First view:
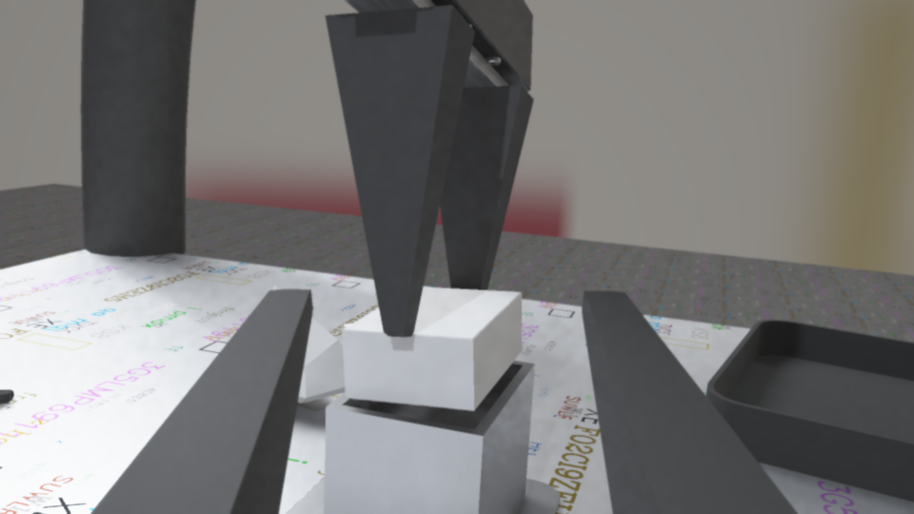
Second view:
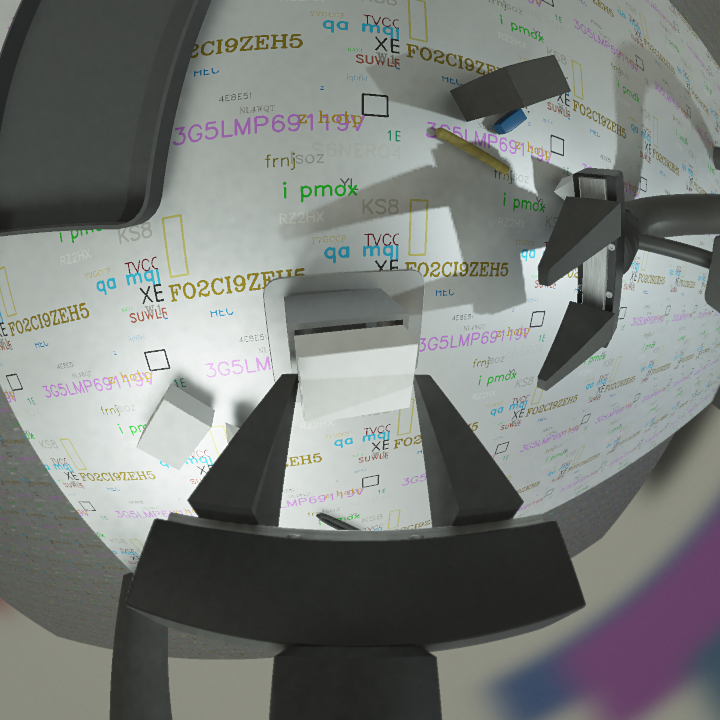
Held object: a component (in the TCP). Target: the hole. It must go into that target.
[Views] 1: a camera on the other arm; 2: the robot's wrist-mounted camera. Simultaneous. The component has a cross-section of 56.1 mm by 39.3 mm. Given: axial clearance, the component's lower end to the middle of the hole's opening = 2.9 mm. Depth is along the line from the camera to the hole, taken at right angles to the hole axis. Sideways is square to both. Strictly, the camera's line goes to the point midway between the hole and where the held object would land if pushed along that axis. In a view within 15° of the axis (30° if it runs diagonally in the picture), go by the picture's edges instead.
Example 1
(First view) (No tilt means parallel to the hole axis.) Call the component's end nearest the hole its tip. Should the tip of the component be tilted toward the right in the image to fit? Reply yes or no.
no
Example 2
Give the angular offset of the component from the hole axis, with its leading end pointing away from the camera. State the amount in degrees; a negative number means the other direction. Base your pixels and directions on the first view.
-1.3
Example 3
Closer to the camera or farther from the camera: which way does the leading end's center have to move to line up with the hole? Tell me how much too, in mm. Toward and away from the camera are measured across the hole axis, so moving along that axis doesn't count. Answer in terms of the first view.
1 mm closer
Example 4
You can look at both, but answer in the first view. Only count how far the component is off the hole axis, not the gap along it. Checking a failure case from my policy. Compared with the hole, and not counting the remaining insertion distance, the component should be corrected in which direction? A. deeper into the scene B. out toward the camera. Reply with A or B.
B
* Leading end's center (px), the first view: x=440, y=373
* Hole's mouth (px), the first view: x=439, y=383
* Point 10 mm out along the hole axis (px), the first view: x=441, y=353
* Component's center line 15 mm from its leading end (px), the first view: x=439, y=327
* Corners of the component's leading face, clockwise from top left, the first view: x=345, y=398, x=414, y=343, x=522, y=351, x=474, y=411
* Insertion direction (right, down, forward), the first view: [-0.05, 0.98, 0.21]
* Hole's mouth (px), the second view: x=351, y=359
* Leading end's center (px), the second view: x=350, y=362
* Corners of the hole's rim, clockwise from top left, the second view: x=294, y=330, x=403, y=319, x=399, y=383, x=301, y=397
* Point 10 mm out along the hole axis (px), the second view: x=355, y=368
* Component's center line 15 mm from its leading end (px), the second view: x=356, y=378
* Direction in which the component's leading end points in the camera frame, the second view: [-0.25, -0.52, 0.81]
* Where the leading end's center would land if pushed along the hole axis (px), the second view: x=348, y=360
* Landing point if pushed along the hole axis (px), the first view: x=440, y=382
